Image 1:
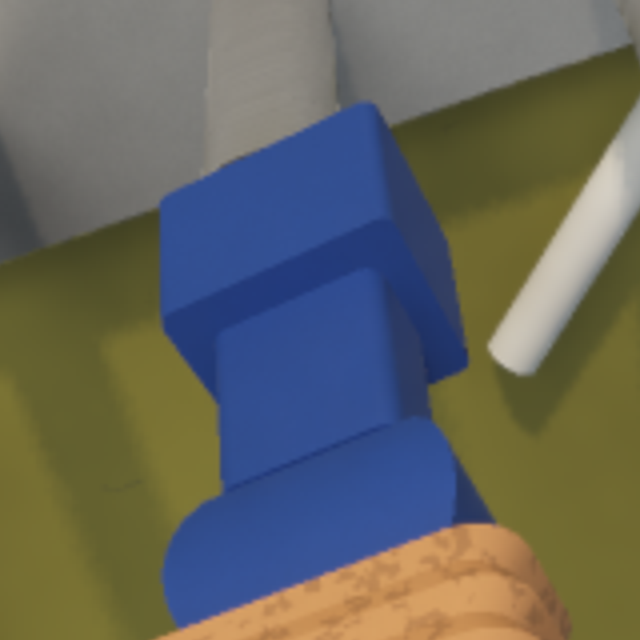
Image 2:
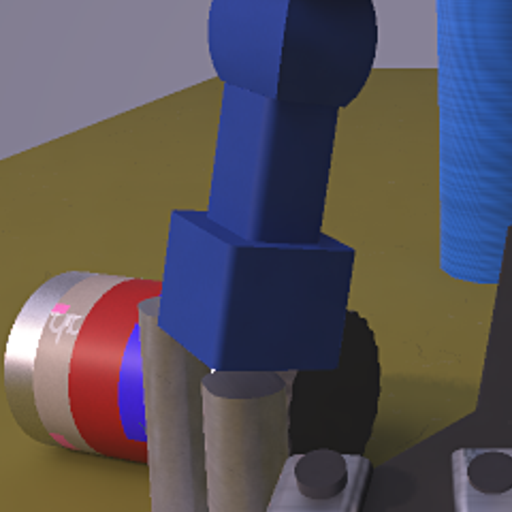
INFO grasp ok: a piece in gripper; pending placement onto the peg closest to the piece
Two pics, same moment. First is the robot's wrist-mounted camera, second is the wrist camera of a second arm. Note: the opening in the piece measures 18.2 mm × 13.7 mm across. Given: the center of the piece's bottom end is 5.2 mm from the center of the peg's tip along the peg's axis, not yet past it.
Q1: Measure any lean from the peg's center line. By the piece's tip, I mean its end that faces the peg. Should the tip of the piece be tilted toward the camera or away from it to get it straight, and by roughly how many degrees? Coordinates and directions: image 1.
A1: Away from the camera, 10°
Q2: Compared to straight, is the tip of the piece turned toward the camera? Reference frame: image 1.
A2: Yes
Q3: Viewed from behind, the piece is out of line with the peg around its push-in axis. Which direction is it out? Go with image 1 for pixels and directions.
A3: Counterclockwise
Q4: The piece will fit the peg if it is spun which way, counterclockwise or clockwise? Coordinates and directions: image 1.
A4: clockwise
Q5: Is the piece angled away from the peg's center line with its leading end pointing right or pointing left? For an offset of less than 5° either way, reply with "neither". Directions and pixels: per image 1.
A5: neither
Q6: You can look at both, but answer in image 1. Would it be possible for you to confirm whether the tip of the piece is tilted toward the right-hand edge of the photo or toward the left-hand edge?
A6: It is tilted toward the left-hand edge.
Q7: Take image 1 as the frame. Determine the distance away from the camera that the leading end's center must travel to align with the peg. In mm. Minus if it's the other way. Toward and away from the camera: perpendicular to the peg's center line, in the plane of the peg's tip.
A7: -0.5
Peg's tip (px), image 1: (273, 201)
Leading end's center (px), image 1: (306, 224)
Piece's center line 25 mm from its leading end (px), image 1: (320, 367)
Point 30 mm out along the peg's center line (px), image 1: (275, 330)
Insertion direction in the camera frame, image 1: [-0.03, -0.70, 0.72]
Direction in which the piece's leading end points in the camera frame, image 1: [-0.07, -0.81, 0.58]
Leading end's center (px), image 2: (246, 346)
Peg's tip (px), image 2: (243, 382)
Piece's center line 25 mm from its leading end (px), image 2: (265, 207)
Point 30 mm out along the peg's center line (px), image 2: (234, 212)
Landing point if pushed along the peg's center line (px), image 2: (247, 375)
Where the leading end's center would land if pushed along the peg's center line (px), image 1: (305, 204)
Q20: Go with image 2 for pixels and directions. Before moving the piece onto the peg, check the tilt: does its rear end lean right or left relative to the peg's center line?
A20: Right
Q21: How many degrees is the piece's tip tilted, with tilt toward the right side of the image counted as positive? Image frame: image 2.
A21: -10°
